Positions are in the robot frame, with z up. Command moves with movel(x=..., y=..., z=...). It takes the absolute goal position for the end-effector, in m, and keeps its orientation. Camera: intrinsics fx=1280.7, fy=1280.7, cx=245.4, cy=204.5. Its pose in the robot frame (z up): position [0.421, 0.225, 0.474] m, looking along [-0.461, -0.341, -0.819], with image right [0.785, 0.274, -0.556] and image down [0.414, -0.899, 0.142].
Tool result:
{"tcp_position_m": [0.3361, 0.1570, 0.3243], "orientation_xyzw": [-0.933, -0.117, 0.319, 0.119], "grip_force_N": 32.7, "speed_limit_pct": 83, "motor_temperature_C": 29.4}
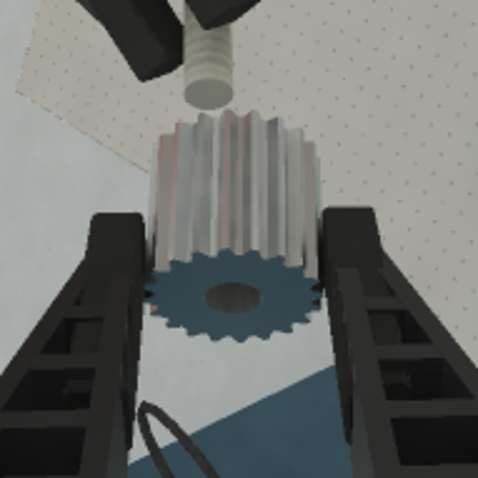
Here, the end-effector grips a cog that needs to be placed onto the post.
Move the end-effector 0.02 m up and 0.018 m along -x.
movel(x=0.3181, y=0.1570, z=0.3443)

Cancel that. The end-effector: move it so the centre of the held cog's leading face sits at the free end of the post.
movel(x=0.3251, y=0.1633, z=0.3194)
